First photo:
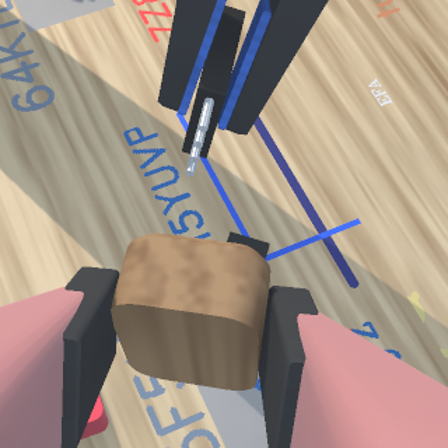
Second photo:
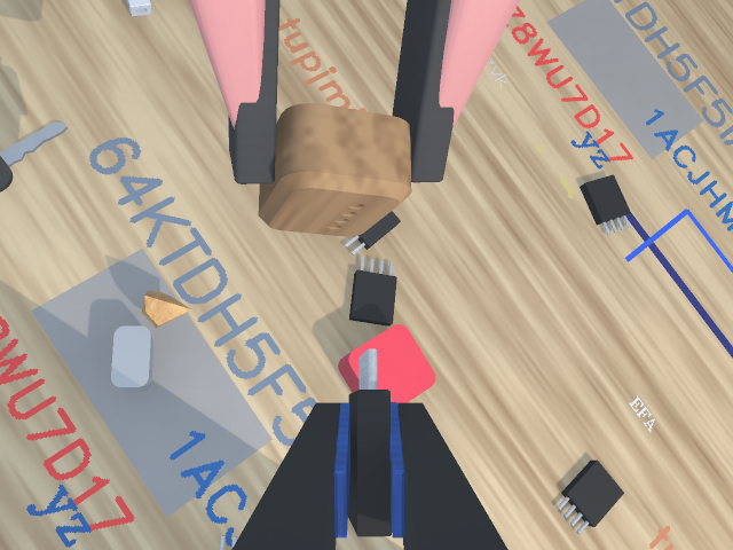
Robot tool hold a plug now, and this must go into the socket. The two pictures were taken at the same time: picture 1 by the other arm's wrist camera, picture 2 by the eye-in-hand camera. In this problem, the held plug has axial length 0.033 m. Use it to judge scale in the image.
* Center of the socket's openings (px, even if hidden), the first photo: (187, 278)
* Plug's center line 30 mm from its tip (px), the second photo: (368, 511)
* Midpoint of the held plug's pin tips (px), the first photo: (195, 152)
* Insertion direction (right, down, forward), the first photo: [-0.19, 0.89, -0.41]
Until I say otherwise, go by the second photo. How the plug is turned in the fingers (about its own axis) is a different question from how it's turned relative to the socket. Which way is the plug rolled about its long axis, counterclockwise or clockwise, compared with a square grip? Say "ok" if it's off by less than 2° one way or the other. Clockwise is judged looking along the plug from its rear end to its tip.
Clockwise
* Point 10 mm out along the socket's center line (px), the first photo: (197, 237)
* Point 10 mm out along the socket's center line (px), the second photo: (344, 262)
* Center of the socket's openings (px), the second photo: (345, 217)
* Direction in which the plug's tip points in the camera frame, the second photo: [0.00, -0.98, 0.22]
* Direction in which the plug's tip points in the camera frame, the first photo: [-0.19, 0.89, -0.41]
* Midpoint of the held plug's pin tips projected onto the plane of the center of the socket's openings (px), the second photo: (367, 214)
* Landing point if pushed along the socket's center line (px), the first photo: (167, 267)
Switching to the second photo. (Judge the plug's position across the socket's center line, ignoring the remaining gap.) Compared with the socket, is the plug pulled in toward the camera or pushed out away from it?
Pulled in
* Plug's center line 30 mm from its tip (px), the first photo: (220, 52)
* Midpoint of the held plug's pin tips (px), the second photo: (367, 353)
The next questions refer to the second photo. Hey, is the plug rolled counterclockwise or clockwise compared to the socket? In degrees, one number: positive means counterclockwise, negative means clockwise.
+14.3
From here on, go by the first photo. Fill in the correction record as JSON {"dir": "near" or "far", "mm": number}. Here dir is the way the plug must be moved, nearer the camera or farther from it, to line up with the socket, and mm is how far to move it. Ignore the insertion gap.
{"dir": "far", "mm": 2.4}
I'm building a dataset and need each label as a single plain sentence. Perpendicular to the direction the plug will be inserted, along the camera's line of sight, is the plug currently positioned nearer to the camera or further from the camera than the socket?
It is positioned nearer to the camera.
